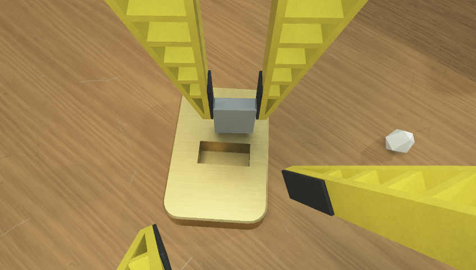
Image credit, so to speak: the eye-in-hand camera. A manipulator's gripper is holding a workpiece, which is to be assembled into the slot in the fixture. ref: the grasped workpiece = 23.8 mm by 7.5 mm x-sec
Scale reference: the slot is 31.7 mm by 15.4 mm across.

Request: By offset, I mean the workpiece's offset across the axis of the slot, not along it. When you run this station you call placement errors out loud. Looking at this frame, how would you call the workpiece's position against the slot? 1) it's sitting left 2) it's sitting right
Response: 2

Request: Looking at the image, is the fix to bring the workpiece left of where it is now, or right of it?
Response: The fix is to bring it left.

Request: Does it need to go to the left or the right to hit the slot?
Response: left

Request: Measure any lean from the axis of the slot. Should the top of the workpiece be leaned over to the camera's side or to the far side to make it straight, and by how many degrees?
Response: To the far side, 6 degrees.

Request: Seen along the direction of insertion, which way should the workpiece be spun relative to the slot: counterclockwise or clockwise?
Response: It should be spun clockwise.

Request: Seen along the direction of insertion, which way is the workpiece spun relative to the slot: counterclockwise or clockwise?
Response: It's spun counterclockwise.

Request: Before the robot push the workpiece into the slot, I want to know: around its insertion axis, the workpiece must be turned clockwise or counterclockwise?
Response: Clockwise

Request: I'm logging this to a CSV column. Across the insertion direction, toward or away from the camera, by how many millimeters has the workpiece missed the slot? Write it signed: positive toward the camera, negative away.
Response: -17

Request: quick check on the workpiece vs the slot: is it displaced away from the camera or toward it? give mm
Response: away from the camera, 17 mm

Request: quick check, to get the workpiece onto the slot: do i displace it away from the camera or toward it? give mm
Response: toward the camera, 17 mm
